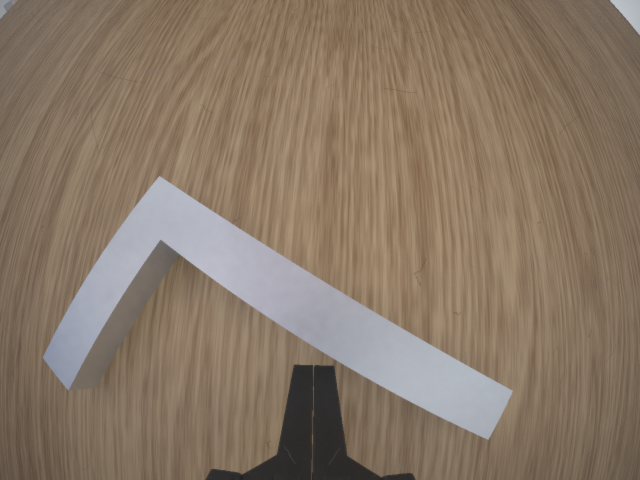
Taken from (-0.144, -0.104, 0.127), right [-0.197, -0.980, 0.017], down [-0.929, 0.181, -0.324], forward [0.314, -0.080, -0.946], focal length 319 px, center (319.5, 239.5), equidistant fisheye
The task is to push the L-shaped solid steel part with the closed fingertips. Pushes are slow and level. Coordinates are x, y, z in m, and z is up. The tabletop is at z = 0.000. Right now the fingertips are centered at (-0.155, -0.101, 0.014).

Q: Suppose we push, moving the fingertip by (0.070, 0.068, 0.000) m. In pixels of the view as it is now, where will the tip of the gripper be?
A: (128, 227)

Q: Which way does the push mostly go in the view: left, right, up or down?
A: left

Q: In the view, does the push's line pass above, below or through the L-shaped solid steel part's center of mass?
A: Through it

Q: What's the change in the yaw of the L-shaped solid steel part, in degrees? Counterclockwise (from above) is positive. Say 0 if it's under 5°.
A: 0

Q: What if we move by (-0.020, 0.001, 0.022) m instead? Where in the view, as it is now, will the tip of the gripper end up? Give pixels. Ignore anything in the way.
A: (323, 449)

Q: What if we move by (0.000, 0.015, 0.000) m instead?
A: (270, 384)

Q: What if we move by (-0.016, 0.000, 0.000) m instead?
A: (322, 418)

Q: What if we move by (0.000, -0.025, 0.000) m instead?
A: (382, 361)
